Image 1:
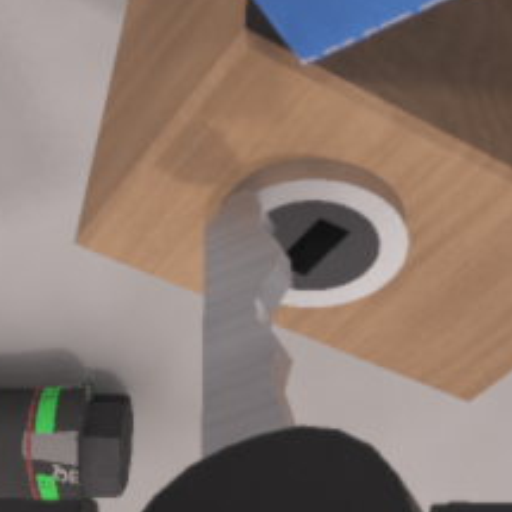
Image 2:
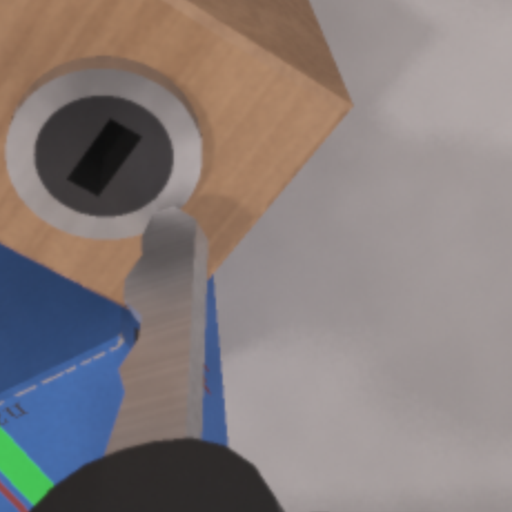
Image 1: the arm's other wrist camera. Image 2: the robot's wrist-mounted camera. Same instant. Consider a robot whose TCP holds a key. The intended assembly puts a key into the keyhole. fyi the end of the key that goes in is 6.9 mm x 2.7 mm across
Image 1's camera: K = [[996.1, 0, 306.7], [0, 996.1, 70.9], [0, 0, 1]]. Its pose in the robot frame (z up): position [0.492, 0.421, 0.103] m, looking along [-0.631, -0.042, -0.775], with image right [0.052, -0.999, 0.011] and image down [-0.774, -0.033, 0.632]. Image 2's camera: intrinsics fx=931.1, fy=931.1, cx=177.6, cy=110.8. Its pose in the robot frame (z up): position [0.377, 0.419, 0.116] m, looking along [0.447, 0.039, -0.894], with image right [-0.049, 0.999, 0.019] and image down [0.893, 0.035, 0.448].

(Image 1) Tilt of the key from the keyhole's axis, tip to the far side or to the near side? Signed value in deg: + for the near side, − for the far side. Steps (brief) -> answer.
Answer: Tip at [245, 202]
20 mm back along its center line: [253, 378]
If it were straight, that would be at [235, 399]
The difference has a component of 19.1 px to the near side
At about 7.76 px/mm, that's 19.1 / 7.76 = 2.5 mm
Its tail end leans asin(2.5 / 20) = 7° that way, so its tip points to the far side
Answer: -7
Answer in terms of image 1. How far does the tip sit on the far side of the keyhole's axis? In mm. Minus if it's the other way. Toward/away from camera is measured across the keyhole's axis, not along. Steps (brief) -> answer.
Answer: Image 1: tip at [245, 202], keyhole at [312, 247]
Image 2: tip at [169, 219], keyhole at [104, 158]
Let g be the gap along the axis, d the offset away from image 1's camera, and s the offset to the right in image 1
s ≈ -6.2 mm
In image 1 it looks -4.1 mm out along the axis: 0.76 g + 0.65 d + 0.03 s = -4.1
In image 2 it looks 5.2 mm out along the axis: 0.5 g - 0.86 d + 0.09 s = 5.2
Solving: g = 0.4 mm, d = -6.5 mm
Answer: -6.5
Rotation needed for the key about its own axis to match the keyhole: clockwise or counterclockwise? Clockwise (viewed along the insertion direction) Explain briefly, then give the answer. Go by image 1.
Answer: Across its tip, its midline runs from [235, 206] to [256, 198]
Matched to the keyhole, that would run from [239, 210] to [251, 194]
So it's rolled about 32° clockwise
Answer: counterclockwise
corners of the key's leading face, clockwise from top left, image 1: [228, 196], [249, 187], [262, 208], [242, 217]
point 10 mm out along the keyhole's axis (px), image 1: [314, 335]
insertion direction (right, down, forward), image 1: [-0.01, -0.63, 0.77]
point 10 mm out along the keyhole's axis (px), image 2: [97, 217]
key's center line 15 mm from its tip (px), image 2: [159, 338]
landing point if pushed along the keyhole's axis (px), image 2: [169, 217]
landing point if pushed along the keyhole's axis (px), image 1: [245, 199]
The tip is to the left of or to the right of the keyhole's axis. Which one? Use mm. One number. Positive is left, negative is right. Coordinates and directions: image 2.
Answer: -6.4
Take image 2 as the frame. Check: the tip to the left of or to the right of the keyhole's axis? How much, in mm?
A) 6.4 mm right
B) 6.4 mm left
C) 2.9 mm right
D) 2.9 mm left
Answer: A
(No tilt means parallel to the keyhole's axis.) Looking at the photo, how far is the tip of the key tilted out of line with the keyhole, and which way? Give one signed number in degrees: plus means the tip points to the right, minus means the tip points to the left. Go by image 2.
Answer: 4°
